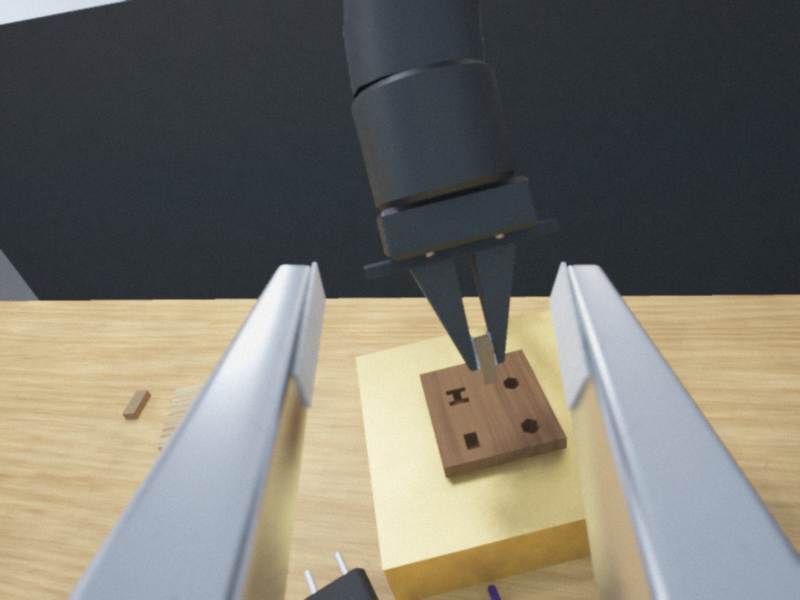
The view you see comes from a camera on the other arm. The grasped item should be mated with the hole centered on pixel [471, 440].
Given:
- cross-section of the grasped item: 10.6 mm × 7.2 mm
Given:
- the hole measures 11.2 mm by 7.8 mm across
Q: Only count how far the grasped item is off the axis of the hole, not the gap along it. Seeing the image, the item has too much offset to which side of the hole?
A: The right
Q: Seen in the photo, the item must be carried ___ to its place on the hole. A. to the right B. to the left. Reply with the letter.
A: B
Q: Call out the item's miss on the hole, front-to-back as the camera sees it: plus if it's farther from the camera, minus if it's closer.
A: +7.3 mm
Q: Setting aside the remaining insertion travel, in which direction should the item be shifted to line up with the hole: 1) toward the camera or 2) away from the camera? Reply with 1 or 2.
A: 1
